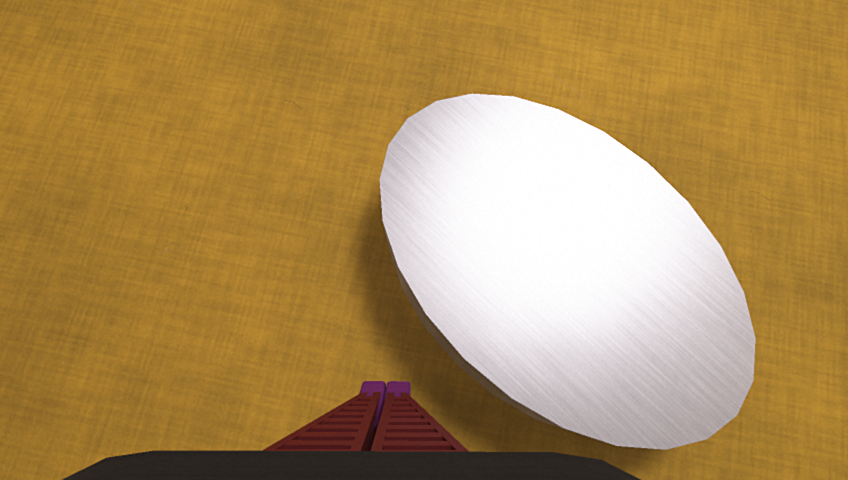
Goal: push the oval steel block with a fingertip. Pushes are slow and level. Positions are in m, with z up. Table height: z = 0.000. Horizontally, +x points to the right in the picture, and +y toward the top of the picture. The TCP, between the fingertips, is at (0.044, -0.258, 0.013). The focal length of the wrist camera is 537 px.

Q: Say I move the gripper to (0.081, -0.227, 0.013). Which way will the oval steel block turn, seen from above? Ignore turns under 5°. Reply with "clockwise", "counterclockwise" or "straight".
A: straight
